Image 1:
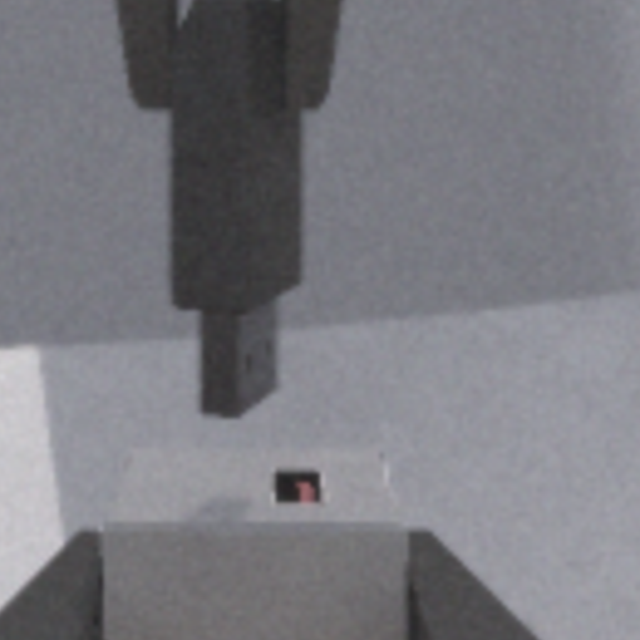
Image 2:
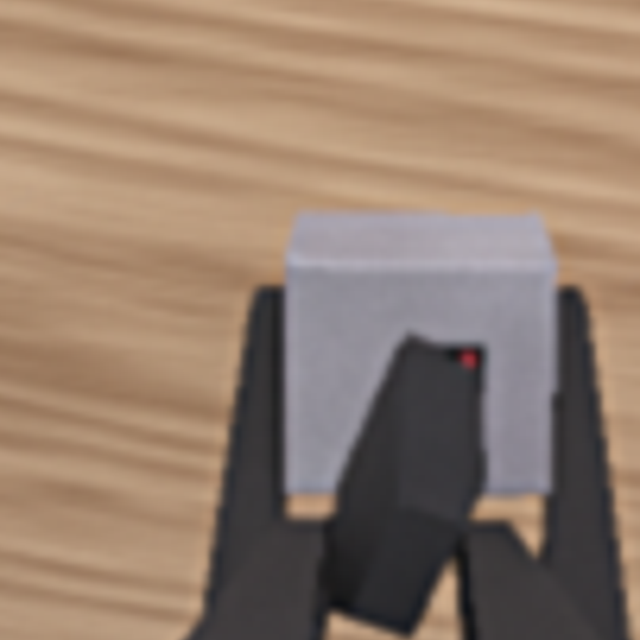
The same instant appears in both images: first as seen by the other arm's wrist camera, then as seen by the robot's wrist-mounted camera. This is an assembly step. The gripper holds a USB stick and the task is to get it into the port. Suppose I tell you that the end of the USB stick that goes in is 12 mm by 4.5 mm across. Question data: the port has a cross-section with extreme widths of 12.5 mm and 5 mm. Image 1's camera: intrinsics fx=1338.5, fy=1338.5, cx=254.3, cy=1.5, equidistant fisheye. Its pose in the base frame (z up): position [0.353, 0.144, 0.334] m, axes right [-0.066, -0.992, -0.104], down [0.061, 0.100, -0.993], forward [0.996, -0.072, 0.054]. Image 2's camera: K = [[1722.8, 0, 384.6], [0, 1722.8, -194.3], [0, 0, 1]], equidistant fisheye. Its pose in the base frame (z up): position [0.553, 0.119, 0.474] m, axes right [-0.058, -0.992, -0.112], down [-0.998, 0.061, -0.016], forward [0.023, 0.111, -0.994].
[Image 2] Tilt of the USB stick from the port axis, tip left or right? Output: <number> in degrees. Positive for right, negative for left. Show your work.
Tip at [405, 386]
30 mm back along its center line: [405, 503]
If it were straight, that would be at [406, 489]
The difference has a component of 1.5 px left
At about 11.18 px/mm, that's 1.5 / 11.18 = 0.1 mm
Its tail end leans asin(0.1 / 30) = 0° that way
Answer: 0
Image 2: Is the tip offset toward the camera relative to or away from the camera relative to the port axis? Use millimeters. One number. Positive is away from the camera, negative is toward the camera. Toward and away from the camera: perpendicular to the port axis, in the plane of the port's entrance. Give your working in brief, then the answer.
Image 2: tip at [405, 386], port at [460, 397]
Image 1: tip at [240, 402], port at [297, 487]
Let g be the gap along the axis, d the offset away from image 2's camera, and s the offset to the right in image 2
s ≈ -5.9 mm
In image 2 it looks -1.7 mm out along the axis: 0.32 g + 0.95 d + 0.04 s = -1.7
In image 1 it looks 9.3 mm out along the axis: 0.95 g - 0.3 d + 0.03 s = 9.3
Solving: g = 8.6 mm, d = -4.4 mm
Answer: -4.4
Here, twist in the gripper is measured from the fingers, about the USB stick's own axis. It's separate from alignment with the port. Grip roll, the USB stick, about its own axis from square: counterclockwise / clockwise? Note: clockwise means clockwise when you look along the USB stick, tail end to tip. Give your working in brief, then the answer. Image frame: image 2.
Across its tip, its midline runs from [385, 379] to [425, 393]
Square in the fingers, that would run from [384, 386] to [426, 386]
So it's rolled about 21° clockwise
Answer: Clockwise
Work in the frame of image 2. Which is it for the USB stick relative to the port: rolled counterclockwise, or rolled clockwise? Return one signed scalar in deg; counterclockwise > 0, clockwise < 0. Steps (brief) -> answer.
Across its tip, its midline runs from [385, 379] to [425, 393]
Matched to the port, that would run from [384, 386] to [426, 386]
So it's rolled about 21° clockwise
Answer: -21
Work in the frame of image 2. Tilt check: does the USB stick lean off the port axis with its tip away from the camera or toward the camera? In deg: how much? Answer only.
3° toward
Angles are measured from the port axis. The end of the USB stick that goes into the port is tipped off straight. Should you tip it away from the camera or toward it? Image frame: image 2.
away
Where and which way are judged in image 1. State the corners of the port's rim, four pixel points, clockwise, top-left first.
[273, 471], [318, 471], [324, 505], [275, 506]
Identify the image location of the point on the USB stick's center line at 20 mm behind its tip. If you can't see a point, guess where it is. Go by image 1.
[239, 222]
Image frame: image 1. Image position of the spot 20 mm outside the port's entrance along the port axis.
[298, 306]
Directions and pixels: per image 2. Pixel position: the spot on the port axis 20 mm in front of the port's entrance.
[466, 459]
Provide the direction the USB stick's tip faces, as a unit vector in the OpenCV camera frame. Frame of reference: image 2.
[0.01, -0.03, 1.00]
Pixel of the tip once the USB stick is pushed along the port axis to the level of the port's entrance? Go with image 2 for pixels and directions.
[405, 363]
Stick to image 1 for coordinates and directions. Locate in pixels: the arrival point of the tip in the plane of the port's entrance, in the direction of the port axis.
[240, 477]
